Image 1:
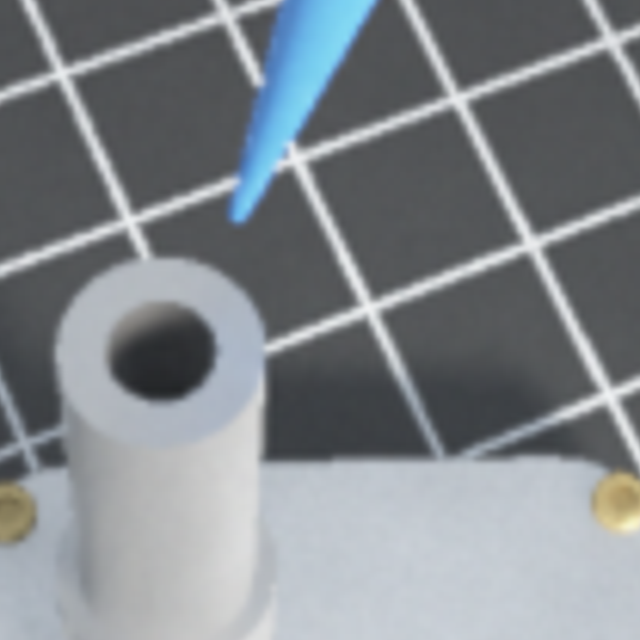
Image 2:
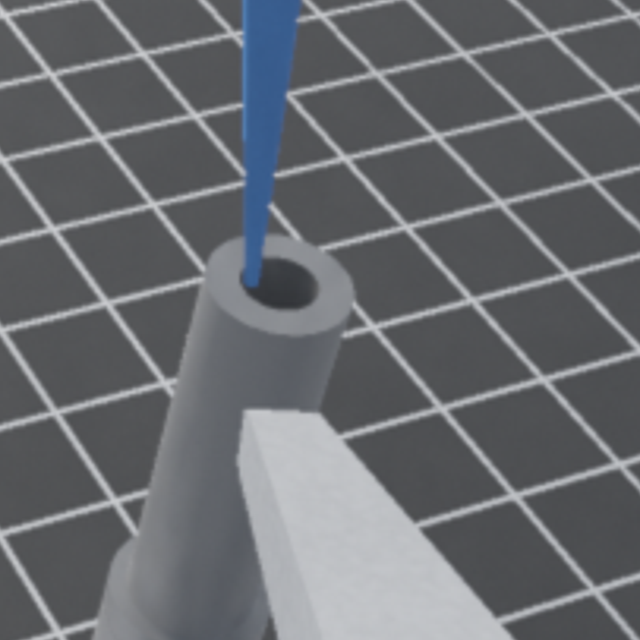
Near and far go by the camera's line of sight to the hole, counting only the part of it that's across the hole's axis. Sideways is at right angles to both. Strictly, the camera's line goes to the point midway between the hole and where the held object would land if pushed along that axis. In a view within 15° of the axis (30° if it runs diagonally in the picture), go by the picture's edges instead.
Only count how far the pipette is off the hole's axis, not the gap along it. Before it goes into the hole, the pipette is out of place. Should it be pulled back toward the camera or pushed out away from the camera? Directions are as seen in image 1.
Pulled back

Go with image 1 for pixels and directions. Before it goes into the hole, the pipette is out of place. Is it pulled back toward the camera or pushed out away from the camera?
Pushed out

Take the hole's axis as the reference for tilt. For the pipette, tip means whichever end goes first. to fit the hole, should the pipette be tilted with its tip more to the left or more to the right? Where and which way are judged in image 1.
right

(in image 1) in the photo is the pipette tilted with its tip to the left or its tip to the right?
left

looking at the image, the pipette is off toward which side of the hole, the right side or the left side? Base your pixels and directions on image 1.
the right side

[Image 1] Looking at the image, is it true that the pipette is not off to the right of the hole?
No

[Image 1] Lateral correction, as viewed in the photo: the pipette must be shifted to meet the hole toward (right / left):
Left

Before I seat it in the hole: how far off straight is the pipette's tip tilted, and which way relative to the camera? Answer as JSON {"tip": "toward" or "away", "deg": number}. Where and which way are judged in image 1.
{"tip": "away", "deg": 3}
